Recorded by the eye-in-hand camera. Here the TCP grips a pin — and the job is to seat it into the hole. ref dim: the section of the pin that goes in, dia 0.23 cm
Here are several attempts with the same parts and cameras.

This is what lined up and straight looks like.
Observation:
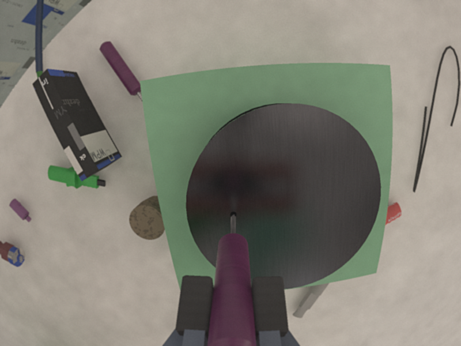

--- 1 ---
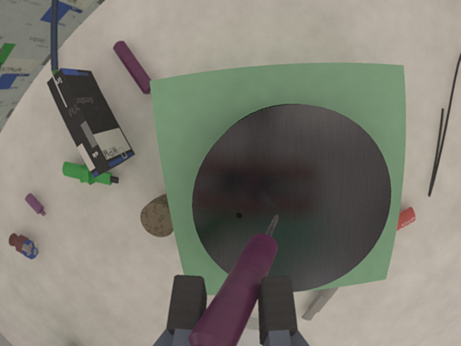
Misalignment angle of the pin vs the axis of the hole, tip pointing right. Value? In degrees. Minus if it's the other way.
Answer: 15
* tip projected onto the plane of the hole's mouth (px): [277, 213]

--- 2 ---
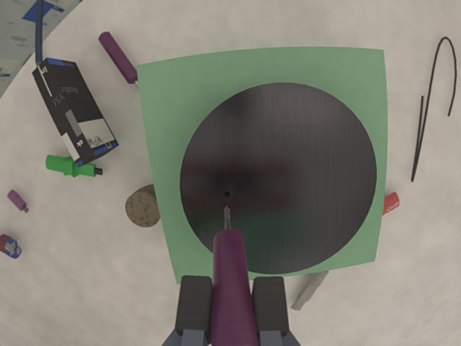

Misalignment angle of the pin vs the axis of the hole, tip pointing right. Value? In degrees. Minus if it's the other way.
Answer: -3
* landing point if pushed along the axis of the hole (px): [226, 203]

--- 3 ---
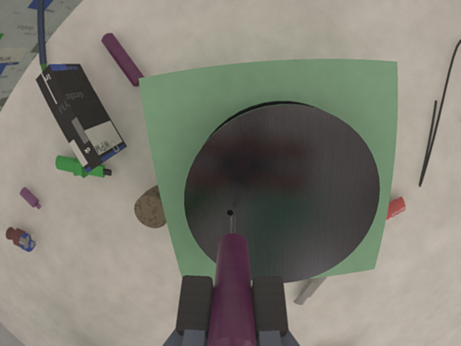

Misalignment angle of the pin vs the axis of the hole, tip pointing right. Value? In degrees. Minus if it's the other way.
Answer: -2
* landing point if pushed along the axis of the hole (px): [233, 211]

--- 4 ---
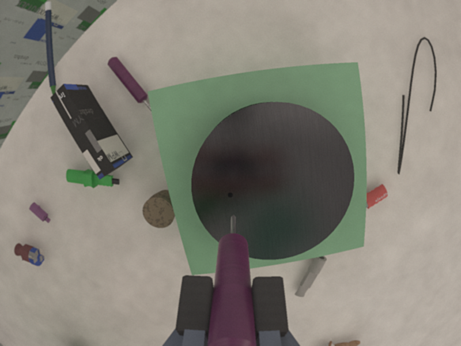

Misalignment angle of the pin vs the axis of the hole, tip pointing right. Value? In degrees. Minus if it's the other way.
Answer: 0
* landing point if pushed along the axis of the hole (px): [233, 193]
